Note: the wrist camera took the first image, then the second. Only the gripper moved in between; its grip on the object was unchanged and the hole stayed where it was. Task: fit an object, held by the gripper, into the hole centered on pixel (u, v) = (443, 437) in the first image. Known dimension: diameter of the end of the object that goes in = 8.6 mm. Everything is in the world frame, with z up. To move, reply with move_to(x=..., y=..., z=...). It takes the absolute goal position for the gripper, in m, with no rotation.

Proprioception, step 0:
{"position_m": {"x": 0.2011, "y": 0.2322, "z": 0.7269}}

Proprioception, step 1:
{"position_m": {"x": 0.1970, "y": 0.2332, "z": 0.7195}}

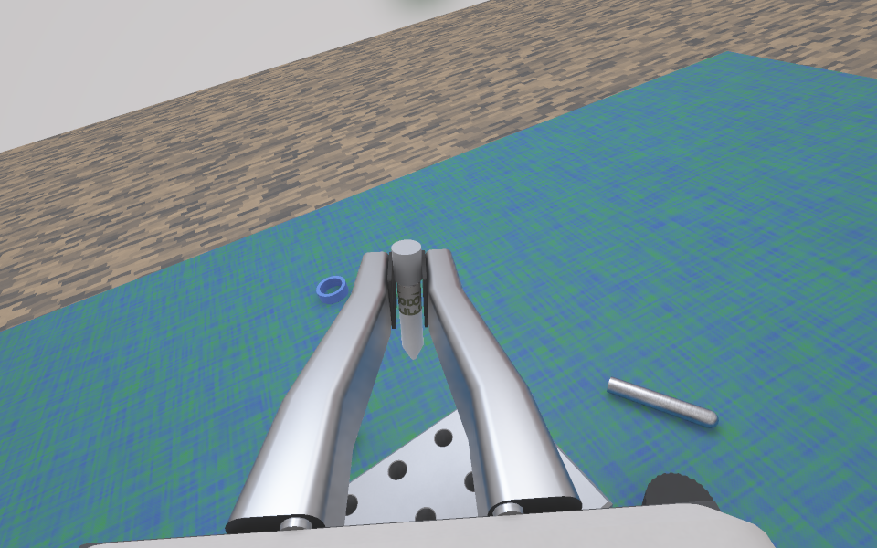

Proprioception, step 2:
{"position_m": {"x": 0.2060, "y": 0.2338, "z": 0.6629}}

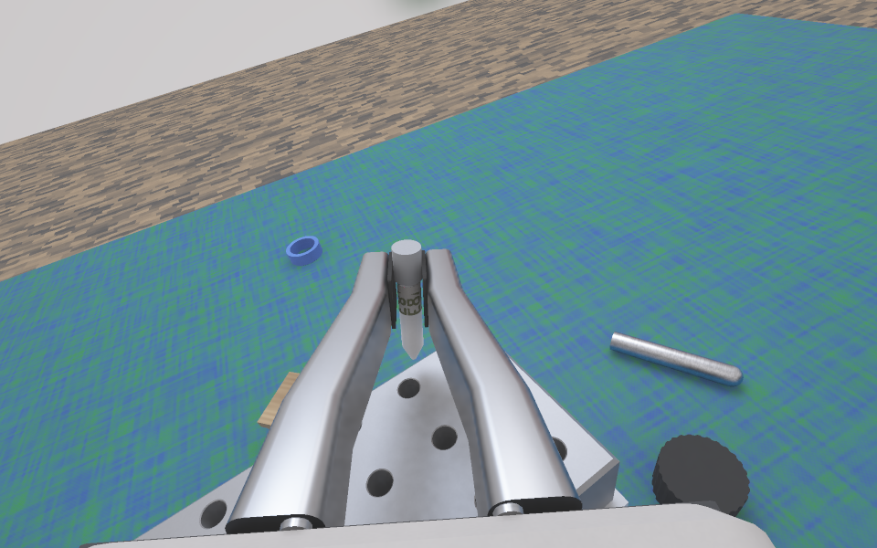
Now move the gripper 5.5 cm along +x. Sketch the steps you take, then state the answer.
Now at {"x": 0.2060, "y": 0.2338, "z": 0.6629}
Move by {"x": 0.0550, "y": 0.0000, "z": 0.0000}
x: 0.2060 + 0.0550 = 0.2610
y: 0.2338 + 0.0000 = 0.2338
z: 0.6629 + 0.0000 = 0.6629
Answer: move_to(x=0.2610, y=0.2338, z=0.6629)
